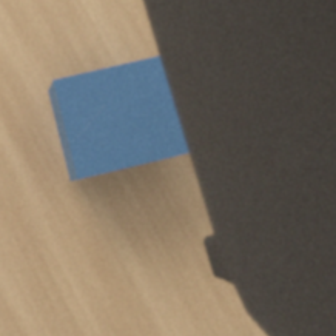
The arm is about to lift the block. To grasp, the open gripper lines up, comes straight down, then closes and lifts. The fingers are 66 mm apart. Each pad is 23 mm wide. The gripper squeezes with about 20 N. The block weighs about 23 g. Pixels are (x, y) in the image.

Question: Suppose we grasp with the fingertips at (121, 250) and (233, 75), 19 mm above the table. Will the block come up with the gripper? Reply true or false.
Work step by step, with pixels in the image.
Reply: Way in: clear.
The fingers overlap it by 4 mm from their tips.
They meet a corner or a slope.
That's too steep for friction to hold.
Answer: false
